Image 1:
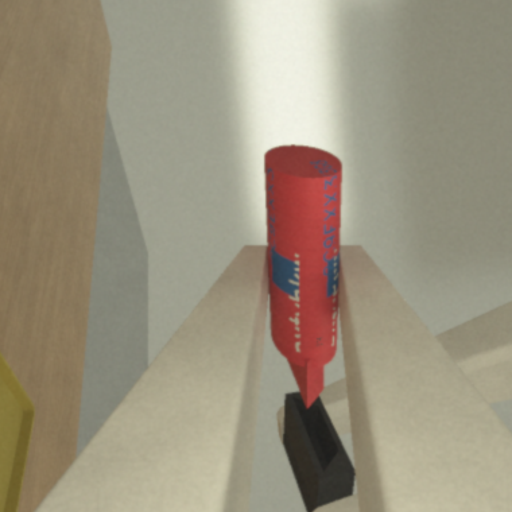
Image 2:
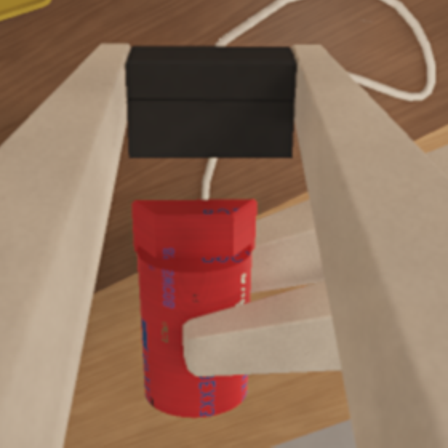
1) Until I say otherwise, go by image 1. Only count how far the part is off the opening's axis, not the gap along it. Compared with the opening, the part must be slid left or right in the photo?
Right
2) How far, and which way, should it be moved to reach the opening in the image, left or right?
5.5 mm right
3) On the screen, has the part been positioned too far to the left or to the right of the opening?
It has been positioned too far to the left.
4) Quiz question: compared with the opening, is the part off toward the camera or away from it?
Away from it
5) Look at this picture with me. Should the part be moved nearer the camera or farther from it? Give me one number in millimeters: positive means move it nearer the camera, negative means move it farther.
+2.5 mm
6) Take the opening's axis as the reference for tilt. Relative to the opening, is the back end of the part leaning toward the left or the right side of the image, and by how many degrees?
Toward the left side, 3 degrees
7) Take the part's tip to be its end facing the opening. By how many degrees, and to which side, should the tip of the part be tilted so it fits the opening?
3° to the left
